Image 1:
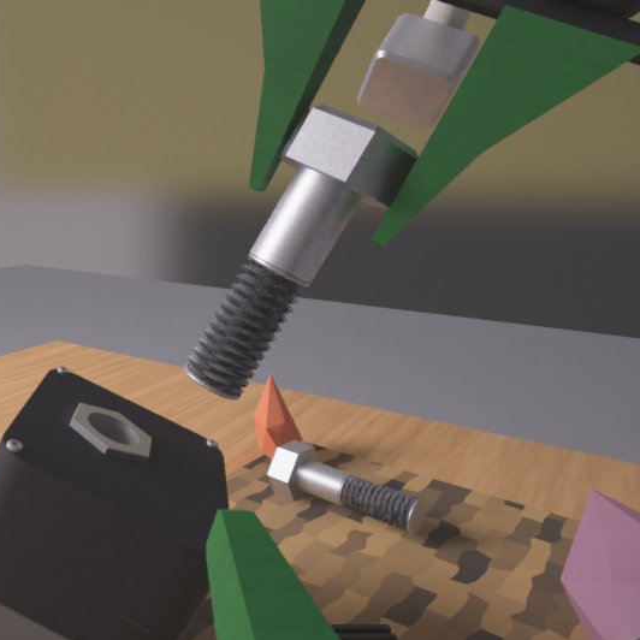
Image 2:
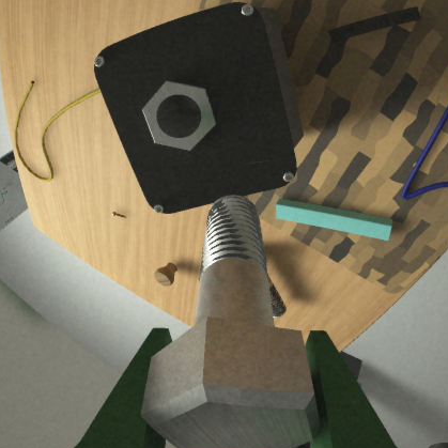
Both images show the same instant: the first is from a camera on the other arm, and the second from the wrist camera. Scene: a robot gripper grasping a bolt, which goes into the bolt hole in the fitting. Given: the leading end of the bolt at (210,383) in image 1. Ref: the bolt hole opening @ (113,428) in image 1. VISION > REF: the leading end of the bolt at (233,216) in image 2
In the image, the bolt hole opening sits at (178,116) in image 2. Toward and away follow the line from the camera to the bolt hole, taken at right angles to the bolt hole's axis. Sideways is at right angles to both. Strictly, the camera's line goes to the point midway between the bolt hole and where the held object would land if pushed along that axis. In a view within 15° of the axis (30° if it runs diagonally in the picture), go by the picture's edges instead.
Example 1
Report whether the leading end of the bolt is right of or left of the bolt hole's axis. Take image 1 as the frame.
right
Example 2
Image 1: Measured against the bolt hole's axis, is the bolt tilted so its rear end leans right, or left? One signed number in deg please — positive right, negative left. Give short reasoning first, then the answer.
Tip at (210,383)
50 mm back along its center line: (296,238)
If it were straight, that would be at (290,236)
The difference has a component of 6.9 px right
At about 3.56 px/mm, that's 6.9 / 3.56 = 1.9 mm
Its rear end leans asin(1.9 / 50) = 2° that way, so its tip points left
So: 2
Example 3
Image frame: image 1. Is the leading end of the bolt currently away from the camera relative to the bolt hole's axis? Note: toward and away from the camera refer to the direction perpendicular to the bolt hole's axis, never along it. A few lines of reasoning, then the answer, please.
Image 1: tip at (210,383), bolt hole at (113,428)
Image 2: tip at (233,216), bolt hole at (178,116)
Let g be the gap along the axis, d the offset away from image 1's camera, and s the offset to the right in image 1
s ≈ 21.8 mm
In image 1 it looks 26.1 mm out along the axis: 0.93 g + 0.38 d - 0.02 s = 26.1
In image 2 it looks 40.0 mm across the axis (right is positive): -0.8 d + 0.61 s = 40.0
Solving: g = 42.2 mm, d = -33.4 mm
So: no
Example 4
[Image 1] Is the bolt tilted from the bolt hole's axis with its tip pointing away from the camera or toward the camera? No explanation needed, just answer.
toward
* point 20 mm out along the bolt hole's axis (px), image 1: (136,383)
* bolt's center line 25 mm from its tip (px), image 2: (233,254)
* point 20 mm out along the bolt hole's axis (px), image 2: (169,127)
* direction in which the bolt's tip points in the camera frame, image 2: [-0.04, -0.56, 0.83]
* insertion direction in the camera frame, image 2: [0.00, -0.59, 0.81]
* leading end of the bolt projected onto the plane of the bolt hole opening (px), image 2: (236,173)
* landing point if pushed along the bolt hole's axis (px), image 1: (150,493)
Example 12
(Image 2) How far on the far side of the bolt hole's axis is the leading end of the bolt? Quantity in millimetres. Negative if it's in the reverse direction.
18.7
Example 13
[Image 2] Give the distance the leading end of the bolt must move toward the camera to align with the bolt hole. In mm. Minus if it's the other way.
18.7
